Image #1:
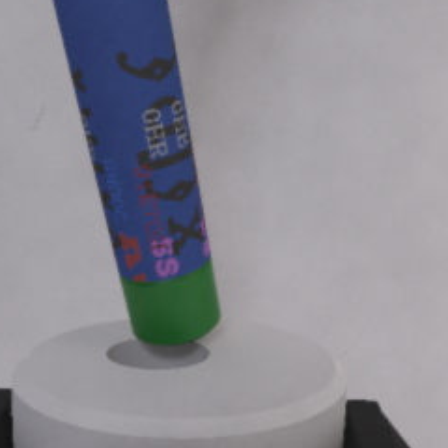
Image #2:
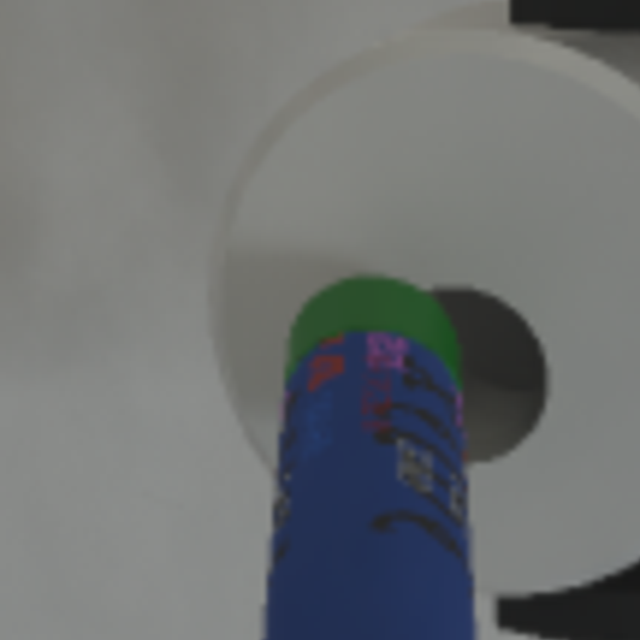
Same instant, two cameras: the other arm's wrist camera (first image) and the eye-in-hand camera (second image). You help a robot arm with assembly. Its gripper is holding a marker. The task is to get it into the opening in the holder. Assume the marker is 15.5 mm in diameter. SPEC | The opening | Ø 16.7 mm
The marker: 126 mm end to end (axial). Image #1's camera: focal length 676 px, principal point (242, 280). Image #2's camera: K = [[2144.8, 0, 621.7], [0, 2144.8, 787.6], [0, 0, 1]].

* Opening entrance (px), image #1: (158, 352)
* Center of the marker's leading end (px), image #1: (177, 325)
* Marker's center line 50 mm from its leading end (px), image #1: (114, 19)
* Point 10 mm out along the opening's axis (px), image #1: (159, 292)
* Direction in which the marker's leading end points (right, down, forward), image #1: [0.13, 0.89, 0.44]
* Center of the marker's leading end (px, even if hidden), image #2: (373, 350)
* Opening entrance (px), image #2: (459, 376)
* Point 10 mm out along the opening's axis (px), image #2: (434, 406)
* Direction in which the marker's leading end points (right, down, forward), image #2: [-0.09, -0.59, 0.80]
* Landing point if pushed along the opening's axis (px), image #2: (380, 343)
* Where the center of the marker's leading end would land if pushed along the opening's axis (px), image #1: (177, 339)
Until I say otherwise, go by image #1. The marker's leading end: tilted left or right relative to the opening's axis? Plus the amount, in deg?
Right, 11 degrees
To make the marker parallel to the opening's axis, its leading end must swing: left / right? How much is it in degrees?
Left, 11 degrees
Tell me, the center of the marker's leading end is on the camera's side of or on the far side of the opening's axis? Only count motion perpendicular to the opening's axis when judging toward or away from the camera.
Far side
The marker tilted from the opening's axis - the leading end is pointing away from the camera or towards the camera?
Away
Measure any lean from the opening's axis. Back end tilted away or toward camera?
toward
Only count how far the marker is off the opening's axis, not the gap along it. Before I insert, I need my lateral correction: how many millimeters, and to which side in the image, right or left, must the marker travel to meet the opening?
3.2 mm, left
